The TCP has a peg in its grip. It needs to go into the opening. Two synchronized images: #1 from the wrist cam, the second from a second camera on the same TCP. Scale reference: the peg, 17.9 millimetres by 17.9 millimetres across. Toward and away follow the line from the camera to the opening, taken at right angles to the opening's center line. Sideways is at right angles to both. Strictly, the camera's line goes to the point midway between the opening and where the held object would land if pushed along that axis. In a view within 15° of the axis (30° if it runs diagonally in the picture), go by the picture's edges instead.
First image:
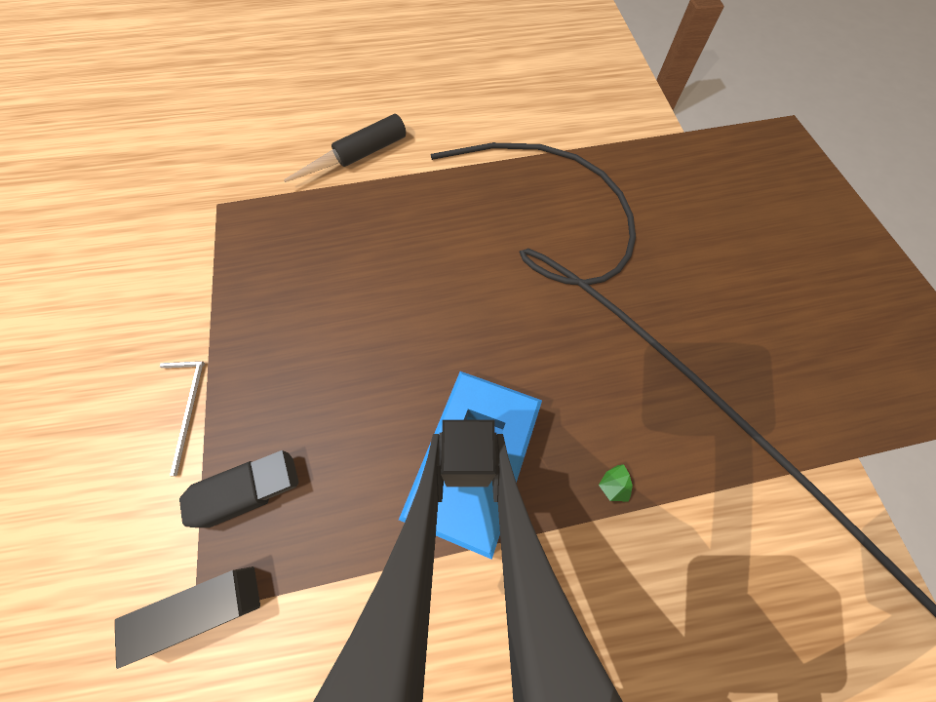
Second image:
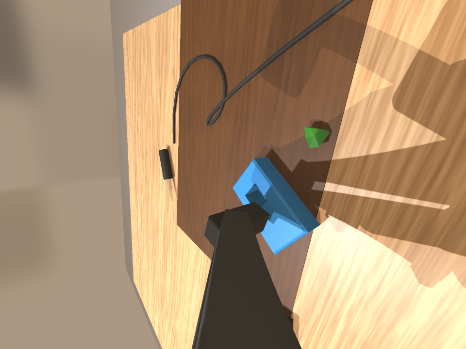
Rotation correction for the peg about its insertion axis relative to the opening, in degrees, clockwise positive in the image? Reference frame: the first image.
+21
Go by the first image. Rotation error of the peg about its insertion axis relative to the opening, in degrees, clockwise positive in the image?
-21
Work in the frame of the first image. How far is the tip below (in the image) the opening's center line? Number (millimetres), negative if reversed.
+15.8
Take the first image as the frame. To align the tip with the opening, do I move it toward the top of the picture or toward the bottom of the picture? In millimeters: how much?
15.8 mm up
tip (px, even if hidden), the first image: (467, 466)
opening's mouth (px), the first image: (479, 434)
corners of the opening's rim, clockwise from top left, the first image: (467, 408), (505, 422), (492, 461), (453, 446)
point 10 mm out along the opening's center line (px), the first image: (480, 429)
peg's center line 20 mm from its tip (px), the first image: (467, 459)
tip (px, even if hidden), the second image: (259, 216)
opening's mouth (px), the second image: (255, 197)
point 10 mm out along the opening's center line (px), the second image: (247, 200)
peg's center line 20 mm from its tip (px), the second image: (242, 222)
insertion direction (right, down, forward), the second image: [0.75, -0.13, 0.65]
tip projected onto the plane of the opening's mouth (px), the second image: (266, 213)
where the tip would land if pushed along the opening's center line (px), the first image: (467, 468)
